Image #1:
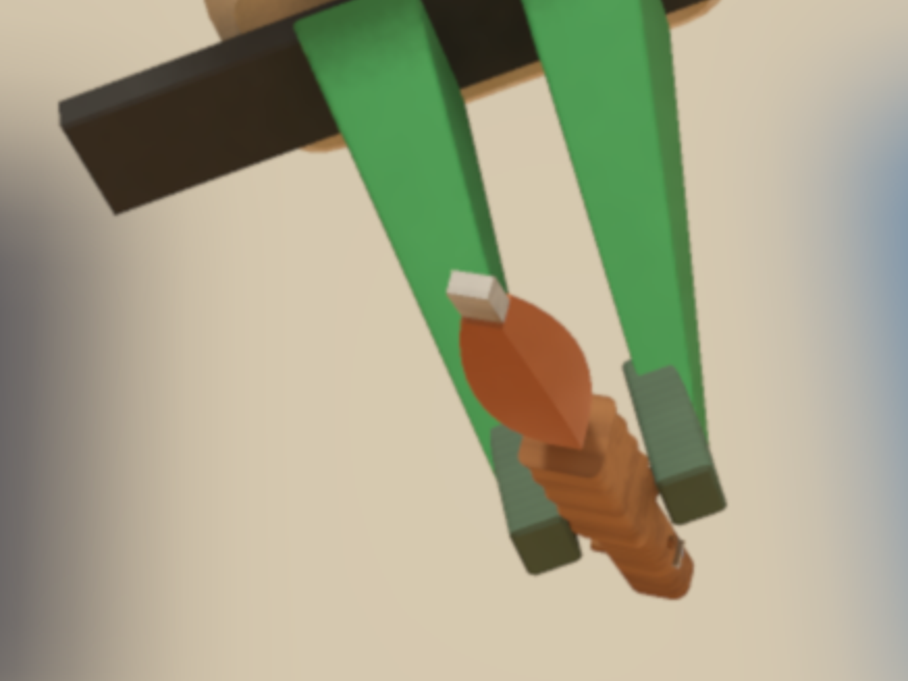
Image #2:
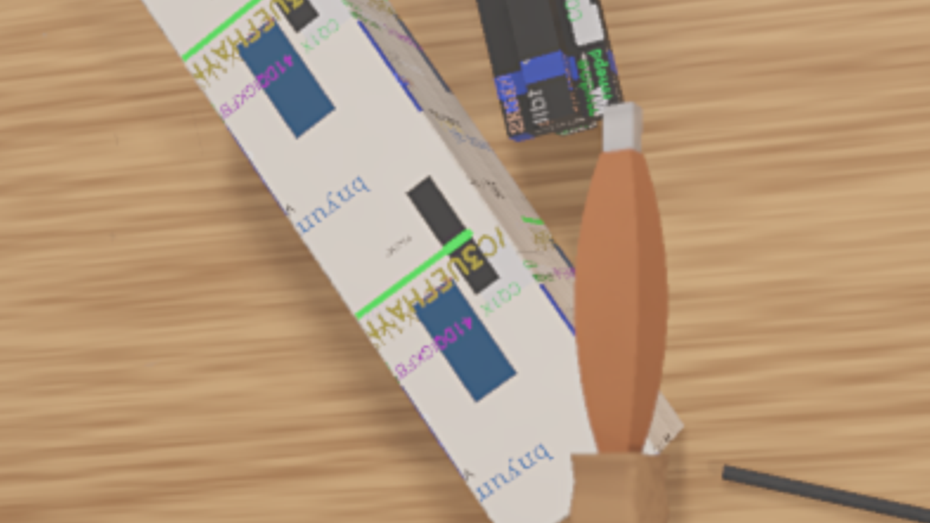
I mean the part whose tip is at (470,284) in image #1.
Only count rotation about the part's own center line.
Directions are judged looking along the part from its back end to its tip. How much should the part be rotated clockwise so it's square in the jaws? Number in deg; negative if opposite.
31
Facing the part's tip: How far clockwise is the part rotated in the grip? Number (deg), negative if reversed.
31
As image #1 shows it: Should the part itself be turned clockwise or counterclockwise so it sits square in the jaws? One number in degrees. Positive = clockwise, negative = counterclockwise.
-31
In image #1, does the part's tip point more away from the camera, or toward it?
Toward
